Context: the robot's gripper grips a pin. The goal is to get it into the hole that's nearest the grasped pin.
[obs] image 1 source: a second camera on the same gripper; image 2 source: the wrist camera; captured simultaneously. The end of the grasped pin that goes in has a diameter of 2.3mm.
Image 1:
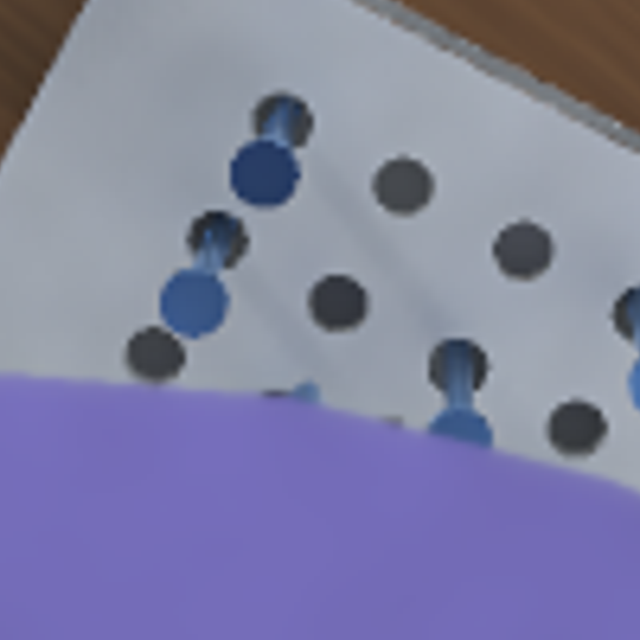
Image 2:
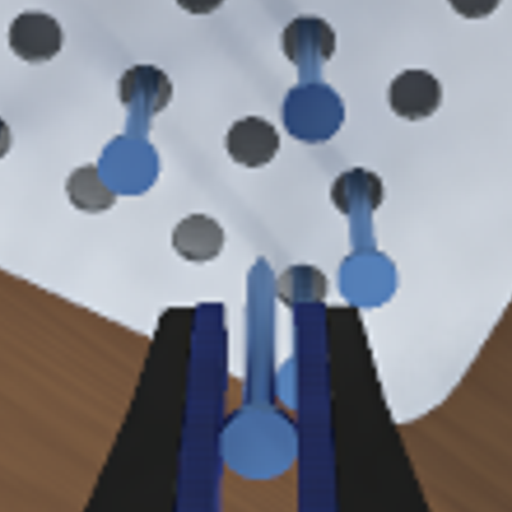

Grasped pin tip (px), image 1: [309, 383]
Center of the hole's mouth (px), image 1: [338, 304]
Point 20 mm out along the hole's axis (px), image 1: [325, 383]
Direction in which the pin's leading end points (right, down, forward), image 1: [0.00, -0.15, 0.99]
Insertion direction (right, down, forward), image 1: [0.00, -0.16, 0.99]
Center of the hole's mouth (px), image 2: [252, 142]
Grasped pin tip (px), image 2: [261, 257]
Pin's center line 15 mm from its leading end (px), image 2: [260, 352]
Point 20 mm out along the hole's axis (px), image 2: [249, 236]
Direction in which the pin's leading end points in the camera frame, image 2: [-0.01, -0.30, 0.95]
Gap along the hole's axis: 22.2 mm
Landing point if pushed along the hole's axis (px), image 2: [263, 149]
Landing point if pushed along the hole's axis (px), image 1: [326, 294]

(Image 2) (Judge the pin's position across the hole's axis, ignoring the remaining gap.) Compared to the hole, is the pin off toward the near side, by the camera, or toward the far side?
Toward the far side, 0.7 mm.

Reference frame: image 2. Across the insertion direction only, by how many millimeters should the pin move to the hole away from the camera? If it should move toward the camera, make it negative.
-0.7 mm
